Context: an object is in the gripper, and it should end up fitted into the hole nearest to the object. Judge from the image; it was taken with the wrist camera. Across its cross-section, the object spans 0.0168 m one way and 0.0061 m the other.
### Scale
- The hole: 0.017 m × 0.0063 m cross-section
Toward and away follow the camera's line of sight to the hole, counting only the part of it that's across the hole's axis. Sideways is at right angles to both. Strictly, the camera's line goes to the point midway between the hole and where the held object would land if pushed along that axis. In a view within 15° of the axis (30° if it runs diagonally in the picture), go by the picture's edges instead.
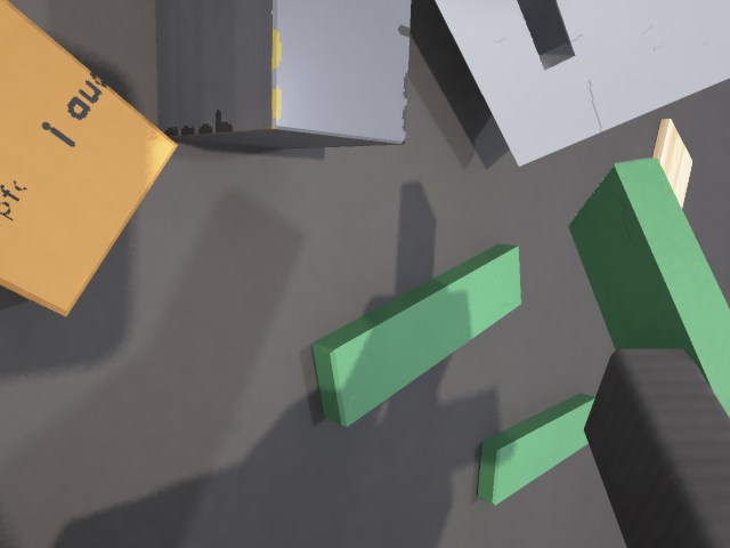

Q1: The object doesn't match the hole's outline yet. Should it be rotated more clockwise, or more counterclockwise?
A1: It should be rotated more counterclockwise.

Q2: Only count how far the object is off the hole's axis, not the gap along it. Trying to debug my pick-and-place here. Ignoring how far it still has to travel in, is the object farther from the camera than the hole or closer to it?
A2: Farther

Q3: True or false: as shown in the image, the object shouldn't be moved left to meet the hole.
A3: True

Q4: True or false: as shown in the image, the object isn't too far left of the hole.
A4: False

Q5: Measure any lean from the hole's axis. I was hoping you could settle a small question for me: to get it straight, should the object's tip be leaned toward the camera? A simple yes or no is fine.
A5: No
